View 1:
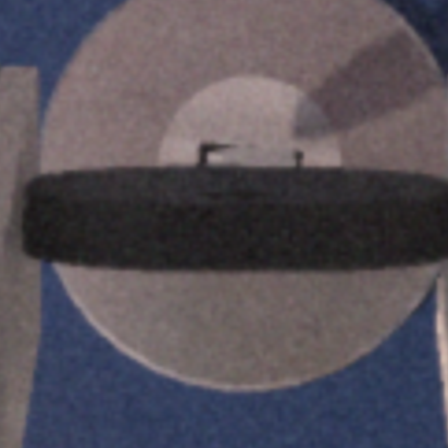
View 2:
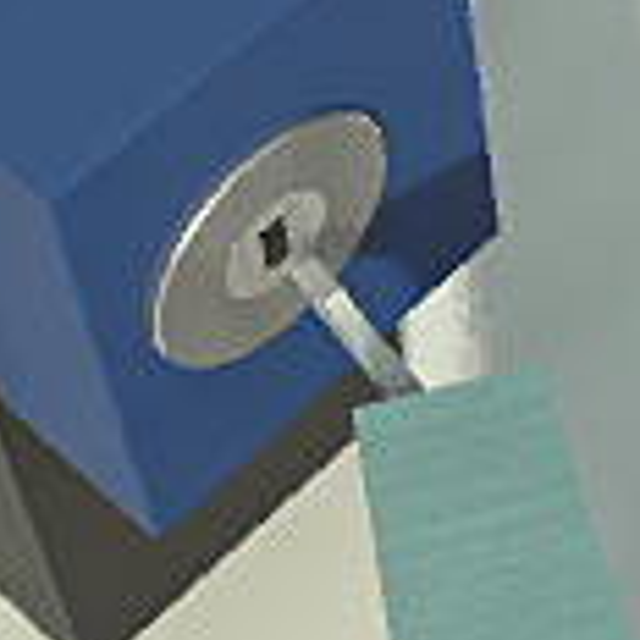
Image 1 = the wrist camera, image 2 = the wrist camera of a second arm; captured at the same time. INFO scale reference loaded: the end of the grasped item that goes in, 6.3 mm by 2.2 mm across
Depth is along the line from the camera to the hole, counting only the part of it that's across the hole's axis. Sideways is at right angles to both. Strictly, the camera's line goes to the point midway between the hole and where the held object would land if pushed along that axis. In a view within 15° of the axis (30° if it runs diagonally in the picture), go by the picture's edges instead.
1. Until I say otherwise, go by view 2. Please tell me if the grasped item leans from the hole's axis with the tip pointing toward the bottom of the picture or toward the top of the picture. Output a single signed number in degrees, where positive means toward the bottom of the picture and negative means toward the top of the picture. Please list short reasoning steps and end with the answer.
Tip at (303, 267)
10 mm back along its center line: (368, 346)
If it were straight, that would be at (379, 331)
The difference has a component of 18.6 px toward the bottom of the picture
At about 11.21 px/mm, that's 18.6 / 11.21 = 1.7 mm
Its tail end leans asin(1.7 / 10) = 10° that way, so its tip points toward the top of the picture
Answer: -10
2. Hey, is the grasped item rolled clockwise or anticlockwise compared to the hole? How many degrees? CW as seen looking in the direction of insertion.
5° anticlockwise
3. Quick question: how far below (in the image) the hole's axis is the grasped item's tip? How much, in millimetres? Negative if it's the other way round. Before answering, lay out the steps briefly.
Tip at (303, 267), hole at (275, 243)
Gap along the axis ≈ 3.8 mm
Pushed straight in, it lands at (275, 243)
Its miss has a component of 0.3 px toward the top of the picture
Scale that way ≈ 11.02 px/mm
Offset = 0.3 / 11.02 = 0.0 mm
Answer: 0.0
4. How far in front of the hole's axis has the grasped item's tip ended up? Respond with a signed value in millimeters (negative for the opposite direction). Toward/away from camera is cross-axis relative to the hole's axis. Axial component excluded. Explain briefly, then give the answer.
Tip at (303, 267), hole at (275, 243)
Gap along the axis ≈ 3.8 mm
Pushed straight in, it lands at (275, 243)
Its miss has a component of 0.0 px away from the viewer
Scale that way ≈ 5.0 px/mm
Offset = 0.0 / 5.0 = 0.0 mm
Answer: 0.0
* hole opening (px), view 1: (249, 168)
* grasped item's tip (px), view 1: (243, 164)
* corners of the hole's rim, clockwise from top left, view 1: (199, 141), (303, 151), (298, 195), (194, 185)
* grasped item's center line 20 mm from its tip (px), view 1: (243, 192)
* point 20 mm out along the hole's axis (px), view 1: (217, 145)
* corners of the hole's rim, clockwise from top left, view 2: (258, 233), (282, 213), (291, 253), (268, 273)
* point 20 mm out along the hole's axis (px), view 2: (428, 371)
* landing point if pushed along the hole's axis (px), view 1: (249, 168)
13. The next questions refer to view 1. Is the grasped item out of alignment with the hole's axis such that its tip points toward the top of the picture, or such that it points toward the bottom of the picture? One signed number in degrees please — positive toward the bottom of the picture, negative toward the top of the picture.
-9
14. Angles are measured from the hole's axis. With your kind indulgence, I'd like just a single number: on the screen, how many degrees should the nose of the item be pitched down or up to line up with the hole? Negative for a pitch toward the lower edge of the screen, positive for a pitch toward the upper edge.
-9°
